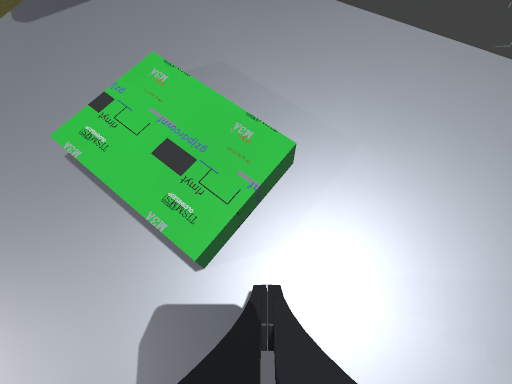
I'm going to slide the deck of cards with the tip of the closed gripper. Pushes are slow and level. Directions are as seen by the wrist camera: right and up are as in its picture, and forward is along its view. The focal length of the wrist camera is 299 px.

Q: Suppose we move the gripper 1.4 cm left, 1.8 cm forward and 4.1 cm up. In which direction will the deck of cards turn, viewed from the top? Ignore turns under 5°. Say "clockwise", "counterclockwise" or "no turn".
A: counterclockwise

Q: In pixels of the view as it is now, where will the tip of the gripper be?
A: (233, 188)

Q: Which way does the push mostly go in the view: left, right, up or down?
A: up

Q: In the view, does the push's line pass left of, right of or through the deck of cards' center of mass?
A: Right of it

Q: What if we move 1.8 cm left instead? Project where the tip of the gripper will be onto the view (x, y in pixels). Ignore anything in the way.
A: (219, 294)

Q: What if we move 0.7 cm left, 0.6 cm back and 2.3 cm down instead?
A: (249, 363)

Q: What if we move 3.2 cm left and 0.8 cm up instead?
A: (182, 273)
